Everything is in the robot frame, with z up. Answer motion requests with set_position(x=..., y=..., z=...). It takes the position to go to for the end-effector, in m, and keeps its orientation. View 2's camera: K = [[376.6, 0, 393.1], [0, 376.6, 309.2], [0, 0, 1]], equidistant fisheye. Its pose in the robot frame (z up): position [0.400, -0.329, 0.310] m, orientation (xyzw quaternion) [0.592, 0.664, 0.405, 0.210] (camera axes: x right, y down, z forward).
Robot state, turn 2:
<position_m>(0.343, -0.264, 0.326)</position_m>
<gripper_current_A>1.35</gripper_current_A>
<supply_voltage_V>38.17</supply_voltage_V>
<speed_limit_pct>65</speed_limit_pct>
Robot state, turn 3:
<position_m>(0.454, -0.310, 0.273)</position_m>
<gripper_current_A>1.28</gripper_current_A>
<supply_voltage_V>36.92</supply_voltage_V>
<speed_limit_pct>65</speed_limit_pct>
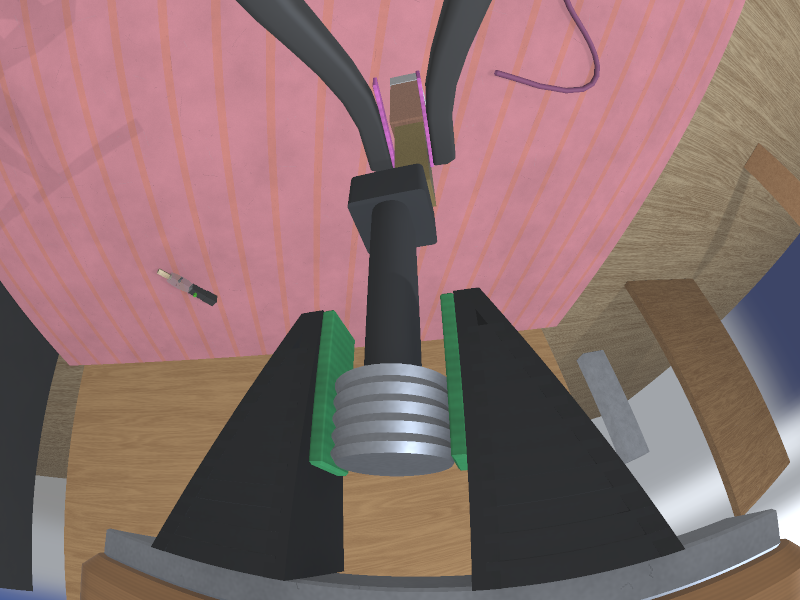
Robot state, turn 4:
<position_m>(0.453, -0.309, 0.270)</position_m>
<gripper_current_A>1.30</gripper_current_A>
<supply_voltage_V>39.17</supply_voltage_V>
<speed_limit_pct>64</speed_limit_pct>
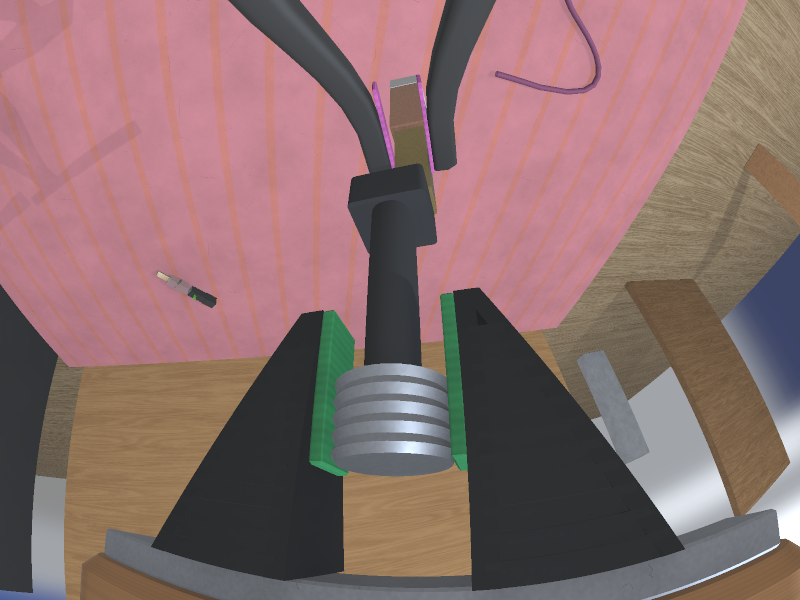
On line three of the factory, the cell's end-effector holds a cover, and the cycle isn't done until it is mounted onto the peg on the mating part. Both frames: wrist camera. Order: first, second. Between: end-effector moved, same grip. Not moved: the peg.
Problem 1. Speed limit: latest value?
64%
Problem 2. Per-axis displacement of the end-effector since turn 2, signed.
(0.110, -0.045, -0.056)
